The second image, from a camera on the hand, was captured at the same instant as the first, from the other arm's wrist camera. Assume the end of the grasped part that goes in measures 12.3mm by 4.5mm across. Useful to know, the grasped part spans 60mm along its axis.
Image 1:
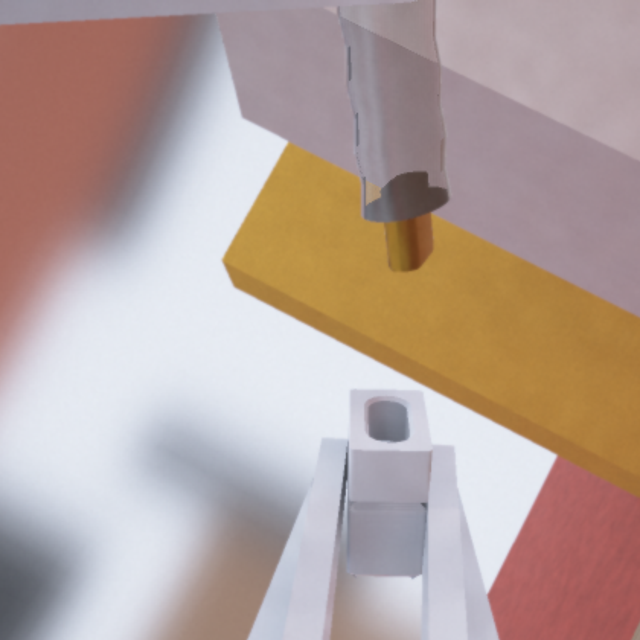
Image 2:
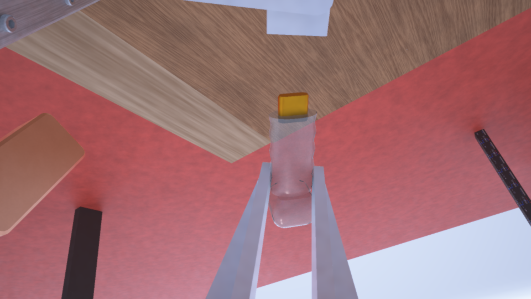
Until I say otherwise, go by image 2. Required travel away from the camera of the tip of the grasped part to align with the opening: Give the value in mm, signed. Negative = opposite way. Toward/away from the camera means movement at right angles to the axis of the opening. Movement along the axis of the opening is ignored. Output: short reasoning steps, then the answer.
Image 2: leading end at (293, 94), opening at (297, 29)
Image 1: leading end at (412, 259), opening at (388, 418)
Let g be the gap along the axis, d the offset away from image 2's camera, and s the offset to the right in image 2
s ≈ 0.1 mm
In image 2 it looks 23.7 mm out along the axis: 0.96 g - 0.27 d = 23.7
In image 1 it looks 2.2 mm across the axis (right is positive): 1.0 d - 0.05 s = 2.2
Solving: g = 25.3 mm, d = 2.2 mm
Answer: -2.2

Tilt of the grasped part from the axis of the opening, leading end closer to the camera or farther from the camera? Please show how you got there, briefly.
Leading end at (293, 94)
50 mm back along its center line: (291, 198)
If it were straight, that would be at (287, 188)
The difference has a component of 10.8 px closer to the camera
At about 1.47 px/mm, that's 10.8 / 1.47 = 7.3 mm
Its rear end leans asin(7.3 / 50) = 8° that way, so its leading end points farther from the camera
Answer: farther

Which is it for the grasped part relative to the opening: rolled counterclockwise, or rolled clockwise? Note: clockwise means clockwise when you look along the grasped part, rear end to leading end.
clockwise

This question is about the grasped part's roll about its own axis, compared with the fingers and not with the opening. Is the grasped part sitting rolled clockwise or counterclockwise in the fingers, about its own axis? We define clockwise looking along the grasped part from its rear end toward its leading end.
clockwise

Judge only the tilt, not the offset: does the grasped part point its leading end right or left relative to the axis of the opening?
left

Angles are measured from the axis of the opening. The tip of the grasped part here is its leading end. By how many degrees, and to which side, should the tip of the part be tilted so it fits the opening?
2° to the right

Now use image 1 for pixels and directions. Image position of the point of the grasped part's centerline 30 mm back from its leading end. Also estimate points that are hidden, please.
(389, 27)

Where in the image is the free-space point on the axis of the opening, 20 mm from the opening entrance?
(394, 294)

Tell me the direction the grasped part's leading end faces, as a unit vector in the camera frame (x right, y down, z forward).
[0.14, 0.90, 0.42]

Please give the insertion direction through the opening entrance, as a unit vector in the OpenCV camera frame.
[-0.01, 0.88, 0.47]

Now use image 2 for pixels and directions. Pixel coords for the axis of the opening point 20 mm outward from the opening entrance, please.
(293, 84)

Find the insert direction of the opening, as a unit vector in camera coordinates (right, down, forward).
[0.01, -0.81, -0.59]

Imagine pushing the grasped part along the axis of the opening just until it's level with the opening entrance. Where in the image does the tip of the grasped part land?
(297, 28)

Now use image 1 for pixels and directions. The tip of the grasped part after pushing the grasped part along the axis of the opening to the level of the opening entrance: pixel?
(402, 418)
